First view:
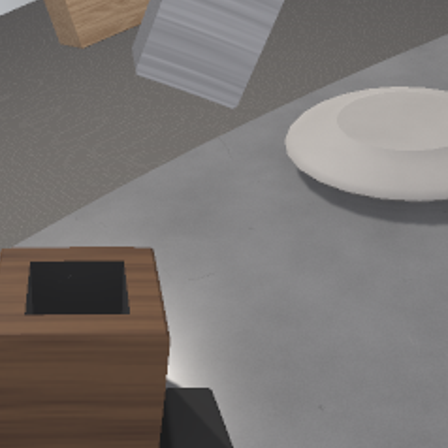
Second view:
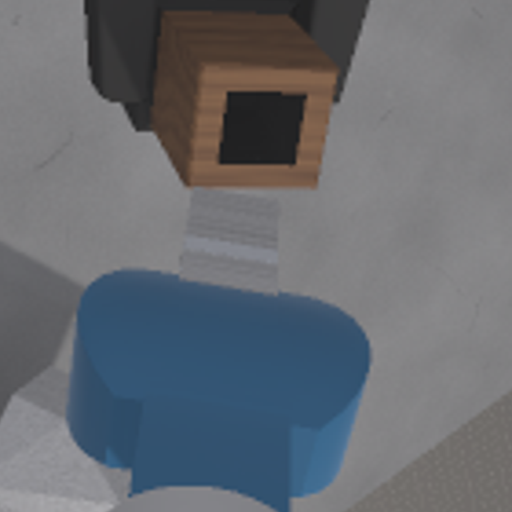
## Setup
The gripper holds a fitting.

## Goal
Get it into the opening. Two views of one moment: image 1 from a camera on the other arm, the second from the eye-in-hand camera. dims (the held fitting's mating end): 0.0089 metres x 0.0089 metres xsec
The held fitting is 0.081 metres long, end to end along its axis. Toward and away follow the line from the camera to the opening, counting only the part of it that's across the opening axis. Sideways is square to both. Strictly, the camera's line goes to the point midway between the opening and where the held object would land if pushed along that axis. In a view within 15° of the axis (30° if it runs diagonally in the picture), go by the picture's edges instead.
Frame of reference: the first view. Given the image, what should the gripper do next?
Swing the fitting's tail end 17° to the left, pivoting on its tip. Turn it 2° anticlockwise, as seen from its tail end. Move the fitting 9 mm to the left and 4 mm toward the viewer. Then guide it straight in.
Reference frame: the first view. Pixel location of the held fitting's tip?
[180, 79]
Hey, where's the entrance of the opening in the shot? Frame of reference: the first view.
[77, 286]
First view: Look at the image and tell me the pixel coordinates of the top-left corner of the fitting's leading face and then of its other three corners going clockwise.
[132, 53], [217, 83], [232, 108], [136, 74]
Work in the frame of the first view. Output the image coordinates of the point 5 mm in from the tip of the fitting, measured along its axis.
[200, 28]
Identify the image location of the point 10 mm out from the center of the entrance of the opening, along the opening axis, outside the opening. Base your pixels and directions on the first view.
[76, 193]
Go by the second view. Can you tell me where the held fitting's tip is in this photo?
[229, 228]
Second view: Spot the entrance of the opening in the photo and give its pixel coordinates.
[262, 128]
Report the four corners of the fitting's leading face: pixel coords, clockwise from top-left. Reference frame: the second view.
[195, 186], [276, 200], [262, 269], [183, 255]
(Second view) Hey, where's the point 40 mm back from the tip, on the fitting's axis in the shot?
[209, 448]
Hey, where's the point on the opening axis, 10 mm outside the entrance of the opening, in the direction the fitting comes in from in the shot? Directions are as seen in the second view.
[287, 164]
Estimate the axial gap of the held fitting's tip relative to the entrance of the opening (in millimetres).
20 mm
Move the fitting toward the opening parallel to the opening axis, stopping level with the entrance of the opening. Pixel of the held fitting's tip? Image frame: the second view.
[184, 150]
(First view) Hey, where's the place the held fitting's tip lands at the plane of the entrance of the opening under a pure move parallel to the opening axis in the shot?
[166, 270]
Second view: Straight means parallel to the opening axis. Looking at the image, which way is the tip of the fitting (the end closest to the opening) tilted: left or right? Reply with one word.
right
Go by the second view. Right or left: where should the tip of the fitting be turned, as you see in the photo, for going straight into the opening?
left
